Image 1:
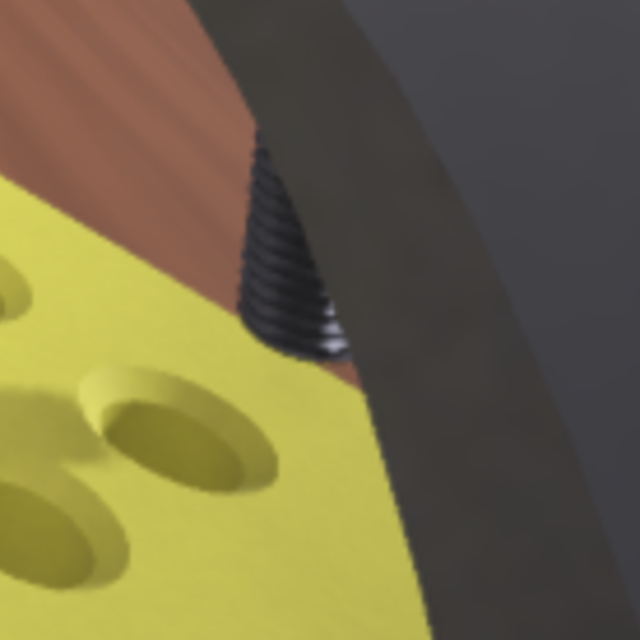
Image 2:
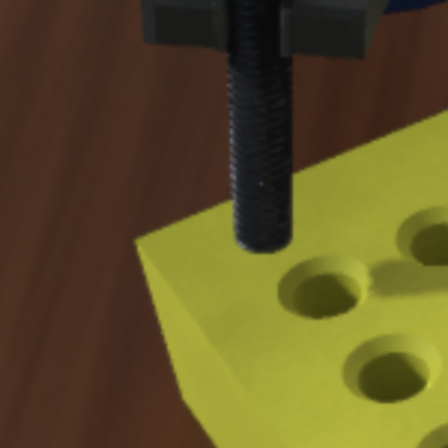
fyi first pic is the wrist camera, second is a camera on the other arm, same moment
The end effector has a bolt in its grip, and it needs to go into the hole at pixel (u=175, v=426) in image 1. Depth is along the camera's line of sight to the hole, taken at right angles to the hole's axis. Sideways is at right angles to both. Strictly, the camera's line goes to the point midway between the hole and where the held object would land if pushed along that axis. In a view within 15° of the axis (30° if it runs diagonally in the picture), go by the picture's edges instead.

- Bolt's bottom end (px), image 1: (300, 329)
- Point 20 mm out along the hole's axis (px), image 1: (268, 107)
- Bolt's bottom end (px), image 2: (263, 236)
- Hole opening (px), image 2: (324, 286)
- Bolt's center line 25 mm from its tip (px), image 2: (259, 26)
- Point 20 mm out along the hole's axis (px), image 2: (290, 129)
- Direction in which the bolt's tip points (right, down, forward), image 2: [-0.12, 0.71, 0.69]
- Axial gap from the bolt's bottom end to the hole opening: 6.9 mm
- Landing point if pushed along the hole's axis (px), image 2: (276, 288)
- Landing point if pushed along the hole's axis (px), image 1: (267, 435)
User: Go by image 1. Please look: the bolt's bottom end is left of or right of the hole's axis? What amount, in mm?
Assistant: Right, 4.0 mm
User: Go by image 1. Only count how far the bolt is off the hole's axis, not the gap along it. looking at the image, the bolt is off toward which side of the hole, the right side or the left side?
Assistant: the right side
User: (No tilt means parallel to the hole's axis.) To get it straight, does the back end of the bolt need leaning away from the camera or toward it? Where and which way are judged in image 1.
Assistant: Away from the camera
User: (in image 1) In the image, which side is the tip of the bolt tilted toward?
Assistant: Right
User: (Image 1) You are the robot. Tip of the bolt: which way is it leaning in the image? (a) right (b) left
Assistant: a
